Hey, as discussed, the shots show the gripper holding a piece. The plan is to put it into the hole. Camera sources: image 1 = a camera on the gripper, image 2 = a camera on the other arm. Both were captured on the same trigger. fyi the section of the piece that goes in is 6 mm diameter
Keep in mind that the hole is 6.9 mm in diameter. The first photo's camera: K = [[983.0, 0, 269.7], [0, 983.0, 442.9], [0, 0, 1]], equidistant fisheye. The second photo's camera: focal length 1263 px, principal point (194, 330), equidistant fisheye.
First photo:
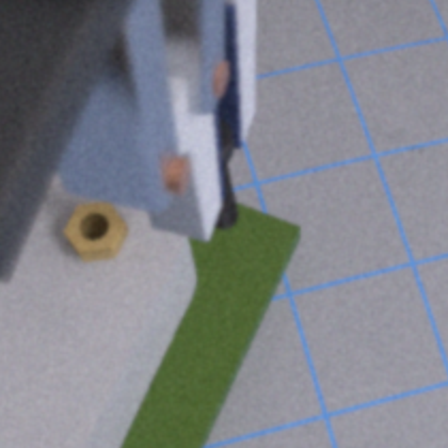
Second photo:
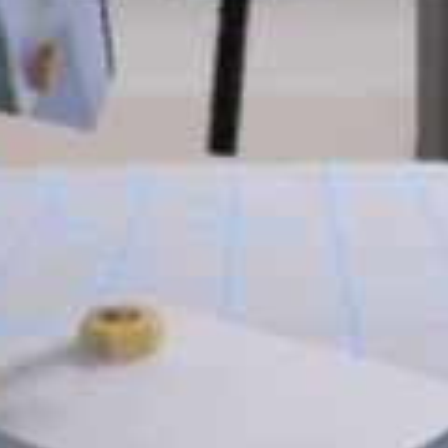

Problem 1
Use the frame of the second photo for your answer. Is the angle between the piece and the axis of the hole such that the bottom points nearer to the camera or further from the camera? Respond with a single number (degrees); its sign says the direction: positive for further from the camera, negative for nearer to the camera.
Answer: +3

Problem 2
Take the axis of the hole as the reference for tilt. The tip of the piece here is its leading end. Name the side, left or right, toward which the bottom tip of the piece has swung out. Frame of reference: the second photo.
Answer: left

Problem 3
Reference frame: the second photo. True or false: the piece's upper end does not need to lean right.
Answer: true

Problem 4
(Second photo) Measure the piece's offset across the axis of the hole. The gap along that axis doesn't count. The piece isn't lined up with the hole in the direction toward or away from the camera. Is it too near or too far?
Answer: Too far
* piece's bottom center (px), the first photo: (223, 216)
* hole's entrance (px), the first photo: (94, 226)
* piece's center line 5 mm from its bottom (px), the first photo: (221, 207)
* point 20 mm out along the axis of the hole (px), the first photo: (76, 185)
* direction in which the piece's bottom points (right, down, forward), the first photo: [0.04, 0.10, 0.99]
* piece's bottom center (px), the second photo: (221, 153)
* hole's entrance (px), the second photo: (120, 316)
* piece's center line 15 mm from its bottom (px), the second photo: (228, 69)
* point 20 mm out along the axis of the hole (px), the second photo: (115, 195)
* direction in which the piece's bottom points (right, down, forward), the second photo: [-0.08, 0.92, 0.39]
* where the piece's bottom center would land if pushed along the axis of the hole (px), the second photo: (223, 266)
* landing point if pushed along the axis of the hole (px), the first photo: (229, 258)
